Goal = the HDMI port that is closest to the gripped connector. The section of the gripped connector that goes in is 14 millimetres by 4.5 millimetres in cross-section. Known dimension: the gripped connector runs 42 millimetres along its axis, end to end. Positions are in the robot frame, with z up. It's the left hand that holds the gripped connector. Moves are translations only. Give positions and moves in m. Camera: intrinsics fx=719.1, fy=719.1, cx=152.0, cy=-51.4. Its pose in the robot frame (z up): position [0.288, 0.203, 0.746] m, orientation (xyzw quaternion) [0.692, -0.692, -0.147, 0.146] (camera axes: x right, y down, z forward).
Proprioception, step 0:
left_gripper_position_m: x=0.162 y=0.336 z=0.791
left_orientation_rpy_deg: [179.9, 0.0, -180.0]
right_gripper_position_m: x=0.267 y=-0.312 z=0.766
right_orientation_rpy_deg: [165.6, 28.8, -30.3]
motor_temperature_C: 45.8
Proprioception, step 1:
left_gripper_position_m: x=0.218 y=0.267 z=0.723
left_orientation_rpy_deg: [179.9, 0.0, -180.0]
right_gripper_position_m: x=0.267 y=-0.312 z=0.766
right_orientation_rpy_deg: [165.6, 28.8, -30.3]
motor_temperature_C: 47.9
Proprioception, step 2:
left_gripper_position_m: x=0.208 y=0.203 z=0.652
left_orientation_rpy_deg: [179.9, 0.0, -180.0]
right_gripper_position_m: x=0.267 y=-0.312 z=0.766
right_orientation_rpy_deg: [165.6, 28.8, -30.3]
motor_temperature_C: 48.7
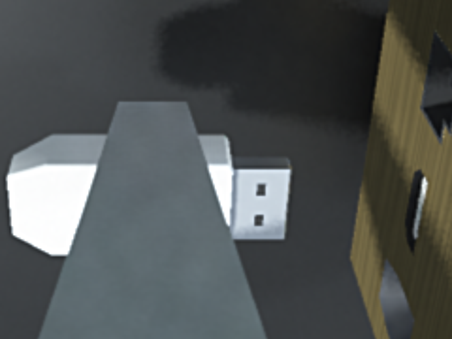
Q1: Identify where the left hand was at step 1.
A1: x=0.218 y=0.267 z=0.723

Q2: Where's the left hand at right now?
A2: x=0.208 y=0.203 z=0.652

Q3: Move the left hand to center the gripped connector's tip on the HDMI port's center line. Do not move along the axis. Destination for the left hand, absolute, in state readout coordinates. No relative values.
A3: x=0.207 y=0.203 z=0.654
